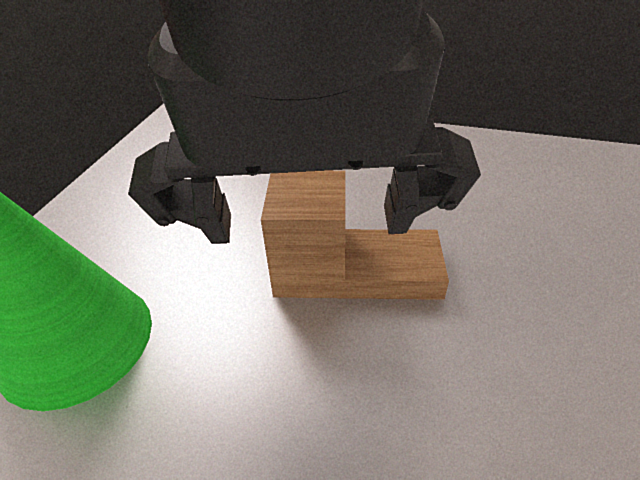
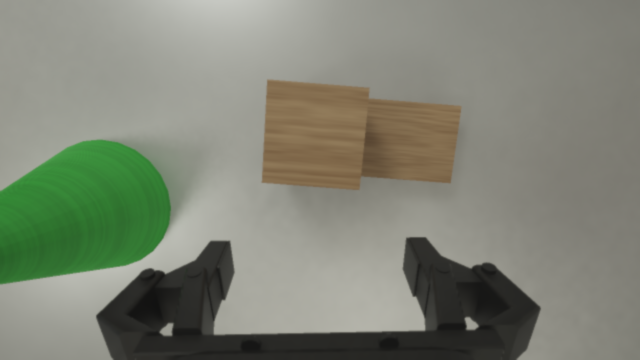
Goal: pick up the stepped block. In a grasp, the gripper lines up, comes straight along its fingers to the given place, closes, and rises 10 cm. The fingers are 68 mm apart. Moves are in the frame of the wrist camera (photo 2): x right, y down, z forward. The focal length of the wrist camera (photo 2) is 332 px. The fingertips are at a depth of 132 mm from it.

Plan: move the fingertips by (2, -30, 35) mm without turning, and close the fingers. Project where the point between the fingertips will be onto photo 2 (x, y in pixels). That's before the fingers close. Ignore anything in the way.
(322, 178)

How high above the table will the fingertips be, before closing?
39 mm

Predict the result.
It's held firmly, and lifts cleanly.

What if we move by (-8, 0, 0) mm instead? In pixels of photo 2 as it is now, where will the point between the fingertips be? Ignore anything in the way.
(298, 255)

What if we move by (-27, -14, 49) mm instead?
(269, 208)

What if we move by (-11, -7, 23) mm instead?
(294, 228)

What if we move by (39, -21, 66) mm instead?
(384, 195)
